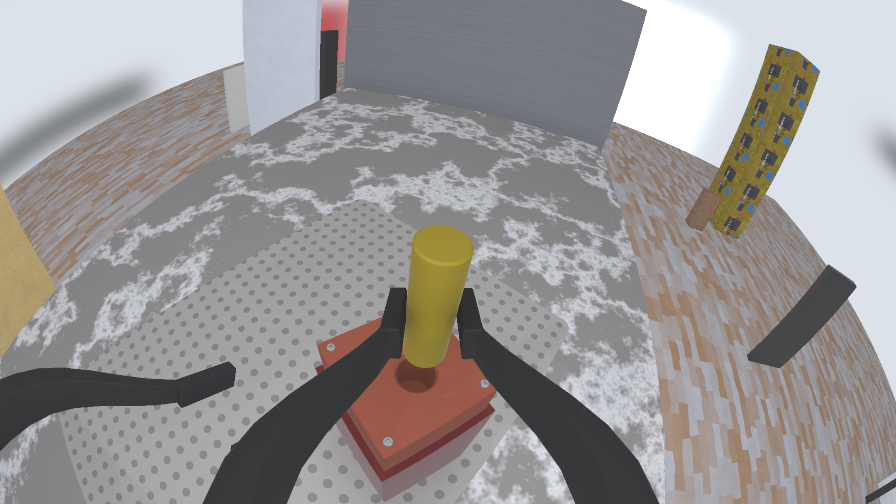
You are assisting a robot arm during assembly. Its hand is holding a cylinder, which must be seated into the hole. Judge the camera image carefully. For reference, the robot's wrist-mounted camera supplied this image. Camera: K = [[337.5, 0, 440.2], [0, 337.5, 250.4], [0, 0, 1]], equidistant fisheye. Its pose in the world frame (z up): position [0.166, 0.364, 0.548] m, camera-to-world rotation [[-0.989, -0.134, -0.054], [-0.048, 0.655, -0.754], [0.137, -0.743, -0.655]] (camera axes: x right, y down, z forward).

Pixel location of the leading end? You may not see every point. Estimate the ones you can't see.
(424, 350)
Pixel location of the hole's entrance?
(416, 372)
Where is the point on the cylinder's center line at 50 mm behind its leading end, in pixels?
(438, 269)
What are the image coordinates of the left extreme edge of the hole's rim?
(396, 369)
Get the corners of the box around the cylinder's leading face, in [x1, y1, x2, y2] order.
[404, 333, 443, 367]
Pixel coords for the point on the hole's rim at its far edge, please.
(419, 356)
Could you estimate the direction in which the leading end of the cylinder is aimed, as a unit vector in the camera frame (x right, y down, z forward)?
[-0.13, 0.74, 0.66]
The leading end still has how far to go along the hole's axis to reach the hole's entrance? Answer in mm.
16.9 mm
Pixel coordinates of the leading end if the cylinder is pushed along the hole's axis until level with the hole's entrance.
(420, 368)
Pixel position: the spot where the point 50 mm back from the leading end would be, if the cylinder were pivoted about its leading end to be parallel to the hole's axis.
(439, 268)
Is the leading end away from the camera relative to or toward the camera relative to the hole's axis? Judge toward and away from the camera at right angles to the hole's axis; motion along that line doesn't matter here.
away
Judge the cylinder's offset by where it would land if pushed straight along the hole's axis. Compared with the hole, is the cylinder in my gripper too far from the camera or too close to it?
It's too far from the camera.
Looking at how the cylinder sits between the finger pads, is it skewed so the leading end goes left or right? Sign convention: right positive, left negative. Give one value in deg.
-6
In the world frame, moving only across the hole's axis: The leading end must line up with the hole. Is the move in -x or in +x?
+x
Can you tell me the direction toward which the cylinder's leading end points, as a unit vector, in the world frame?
[-0.01, -0.01, -1.00]
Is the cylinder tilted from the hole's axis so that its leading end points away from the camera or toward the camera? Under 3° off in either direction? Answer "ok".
ok
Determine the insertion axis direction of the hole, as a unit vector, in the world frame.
[0.00, 0.00, -1.00]
